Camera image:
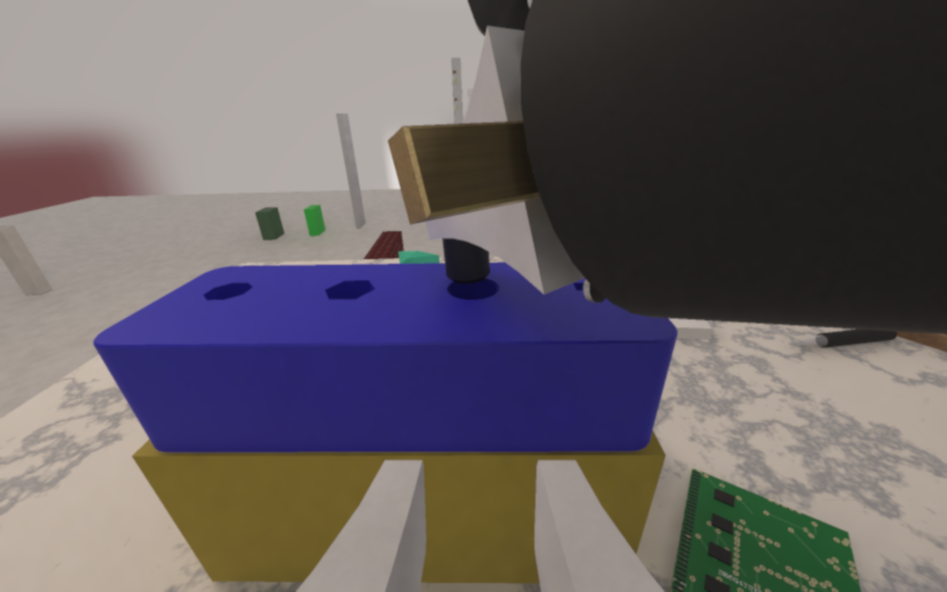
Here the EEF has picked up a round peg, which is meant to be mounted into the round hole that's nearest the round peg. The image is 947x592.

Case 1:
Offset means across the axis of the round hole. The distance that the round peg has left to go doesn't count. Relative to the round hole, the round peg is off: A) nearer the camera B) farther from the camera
B
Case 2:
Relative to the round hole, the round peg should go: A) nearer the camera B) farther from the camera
A
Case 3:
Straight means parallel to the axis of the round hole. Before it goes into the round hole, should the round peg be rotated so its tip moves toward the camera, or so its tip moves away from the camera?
It should be rotated so its tip moves away from the camera.
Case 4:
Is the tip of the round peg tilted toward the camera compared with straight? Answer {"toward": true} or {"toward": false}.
{"toward": true}
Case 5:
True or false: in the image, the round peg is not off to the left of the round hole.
False
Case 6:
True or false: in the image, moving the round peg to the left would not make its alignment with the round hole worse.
False
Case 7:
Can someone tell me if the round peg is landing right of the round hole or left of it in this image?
It's landing left of it.
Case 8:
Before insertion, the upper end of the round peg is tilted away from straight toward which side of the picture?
Left
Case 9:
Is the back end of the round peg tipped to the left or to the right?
left
